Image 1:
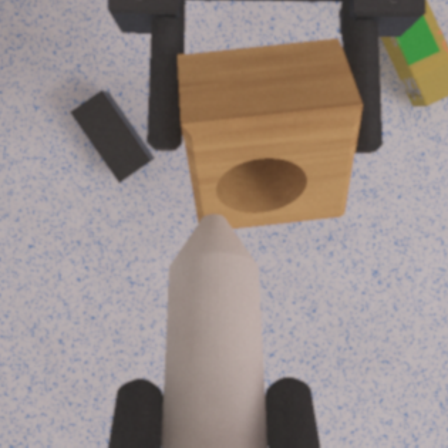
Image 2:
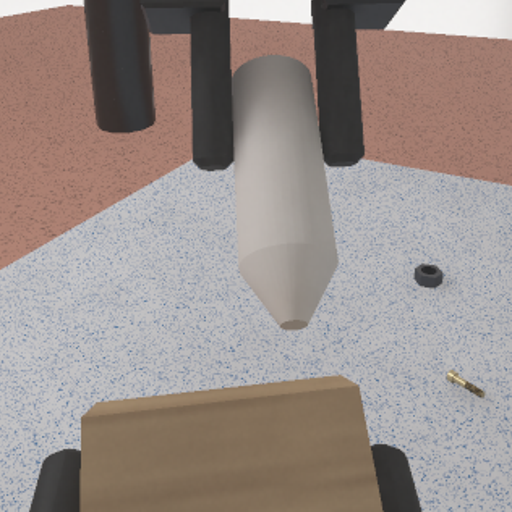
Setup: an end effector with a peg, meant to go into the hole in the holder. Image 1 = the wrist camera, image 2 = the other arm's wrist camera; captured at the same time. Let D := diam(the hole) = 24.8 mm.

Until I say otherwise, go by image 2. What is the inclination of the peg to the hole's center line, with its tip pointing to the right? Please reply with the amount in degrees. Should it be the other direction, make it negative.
-4
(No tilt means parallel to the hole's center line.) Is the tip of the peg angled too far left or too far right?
Too far left
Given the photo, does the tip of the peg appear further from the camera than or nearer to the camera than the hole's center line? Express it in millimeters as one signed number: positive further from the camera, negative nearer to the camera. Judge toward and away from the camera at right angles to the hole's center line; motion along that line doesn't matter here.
-4.1
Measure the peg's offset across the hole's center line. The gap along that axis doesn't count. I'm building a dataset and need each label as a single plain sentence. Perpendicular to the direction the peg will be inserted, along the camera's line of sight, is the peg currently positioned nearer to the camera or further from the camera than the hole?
It is positioned nearer to the camera.
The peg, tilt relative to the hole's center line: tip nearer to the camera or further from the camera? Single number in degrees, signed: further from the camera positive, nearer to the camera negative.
-9
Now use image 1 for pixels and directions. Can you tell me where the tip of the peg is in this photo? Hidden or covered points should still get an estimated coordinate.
[213, 218]
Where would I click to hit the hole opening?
[261, 187]
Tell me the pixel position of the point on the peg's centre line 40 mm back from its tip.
[214, 399]
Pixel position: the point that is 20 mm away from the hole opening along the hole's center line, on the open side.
[272, 253]
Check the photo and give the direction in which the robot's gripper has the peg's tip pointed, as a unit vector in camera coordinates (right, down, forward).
[-0.01, -0.81, 0.58]
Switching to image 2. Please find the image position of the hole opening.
[230, 403]
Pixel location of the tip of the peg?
[294, 325]
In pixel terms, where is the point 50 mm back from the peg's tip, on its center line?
[275, 124]
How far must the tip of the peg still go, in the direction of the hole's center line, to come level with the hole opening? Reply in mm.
12.2 mm
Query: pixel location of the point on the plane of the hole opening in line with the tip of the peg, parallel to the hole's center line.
[303, 391]
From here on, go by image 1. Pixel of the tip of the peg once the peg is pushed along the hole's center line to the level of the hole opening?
[210, 179]
